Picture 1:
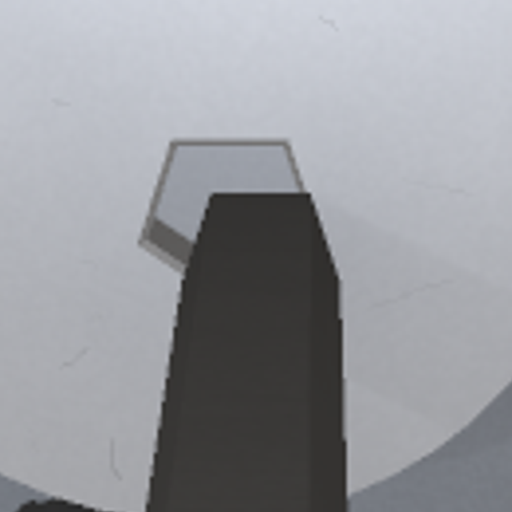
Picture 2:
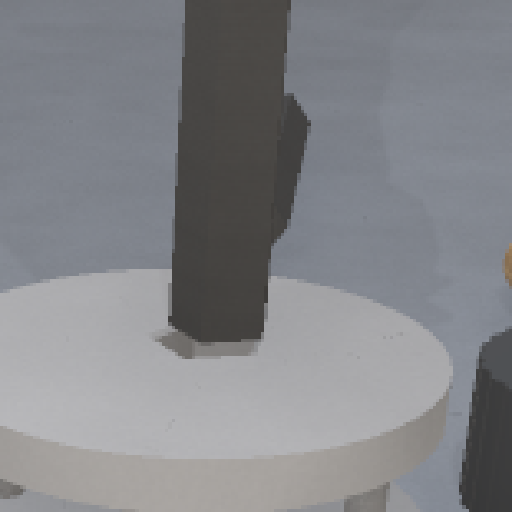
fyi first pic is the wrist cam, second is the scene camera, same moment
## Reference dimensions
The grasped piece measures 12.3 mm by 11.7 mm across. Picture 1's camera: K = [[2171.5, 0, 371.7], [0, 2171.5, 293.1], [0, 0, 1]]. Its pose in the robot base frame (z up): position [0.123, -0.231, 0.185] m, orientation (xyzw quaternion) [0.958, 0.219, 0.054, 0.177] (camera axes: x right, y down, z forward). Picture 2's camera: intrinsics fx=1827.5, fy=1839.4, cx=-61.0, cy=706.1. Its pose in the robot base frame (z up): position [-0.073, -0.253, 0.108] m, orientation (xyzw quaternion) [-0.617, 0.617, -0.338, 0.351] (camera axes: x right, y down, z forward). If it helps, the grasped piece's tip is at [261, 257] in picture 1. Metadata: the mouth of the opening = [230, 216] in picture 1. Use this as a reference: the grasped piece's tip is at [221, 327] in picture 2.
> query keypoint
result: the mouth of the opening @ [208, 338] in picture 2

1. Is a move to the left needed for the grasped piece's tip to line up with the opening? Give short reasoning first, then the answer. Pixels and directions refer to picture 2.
Tip at [221, 327], opening at [208, 338]
Gap along the axis ≈ 0.1 mm
Pushed straight in, it lands at [221, 328]
Its miss has a component of 11.9 px to the right
Scale that way ≈ 8.23 px/mm
Offset = 11.9 / 8.23 = 1.4 mm
=> yes
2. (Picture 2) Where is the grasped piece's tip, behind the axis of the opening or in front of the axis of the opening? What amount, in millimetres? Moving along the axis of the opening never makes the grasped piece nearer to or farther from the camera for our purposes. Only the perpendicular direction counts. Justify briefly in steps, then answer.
Picture 2: tip at [221, 327], opening at [208, 338]
Picture 1: tip at [261, 257], opening at [230, 216]
Let g be the gap along the axis, d the offset away from picture 2's camera, and s the offset to the right in picture 2
s ≈ 1.5 mm
In picture 2 it looks 1.4 mm out along the axis: 0.94 g + 0.35 d = 1.4
In picture 1 it looks 2.6 mm across the axis (right is positive): 0.89 d - 0.45 s = 2.6
Solving: g = 0.1 mm, d = 3.7 mm
=> behind, 3.7 mm
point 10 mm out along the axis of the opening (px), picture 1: [225, 262]
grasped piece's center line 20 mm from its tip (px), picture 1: [254, 358]
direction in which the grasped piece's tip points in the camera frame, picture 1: [-0.03, -0.36, 0.93]
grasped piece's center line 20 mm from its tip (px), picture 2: [232, 163]
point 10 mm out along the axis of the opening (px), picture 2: [213, 257]
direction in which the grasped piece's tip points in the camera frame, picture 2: [0.02, 0.85, 0.52]
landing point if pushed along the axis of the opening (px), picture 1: [261, 256]
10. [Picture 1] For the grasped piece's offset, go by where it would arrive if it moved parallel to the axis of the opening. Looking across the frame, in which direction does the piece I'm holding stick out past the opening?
To the right.
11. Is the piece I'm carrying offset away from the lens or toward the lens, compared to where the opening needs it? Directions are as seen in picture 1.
It's offset away from the lens.
